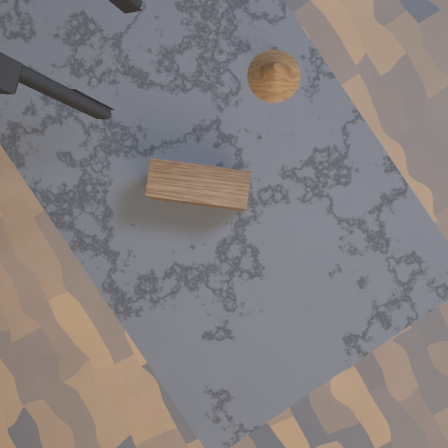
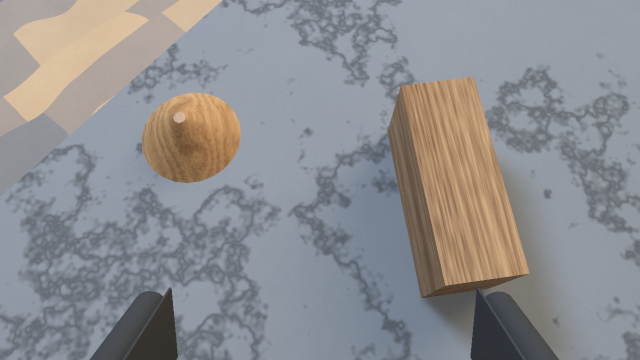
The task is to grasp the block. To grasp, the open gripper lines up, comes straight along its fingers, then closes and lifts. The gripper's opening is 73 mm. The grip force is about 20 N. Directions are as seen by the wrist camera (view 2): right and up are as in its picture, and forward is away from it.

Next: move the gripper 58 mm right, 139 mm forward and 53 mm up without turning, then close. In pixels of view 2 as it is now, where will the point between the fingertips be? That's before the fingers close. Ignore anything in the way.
[428, 146]

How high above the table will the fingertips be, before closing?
24 mm

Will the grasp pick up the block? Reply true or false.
true
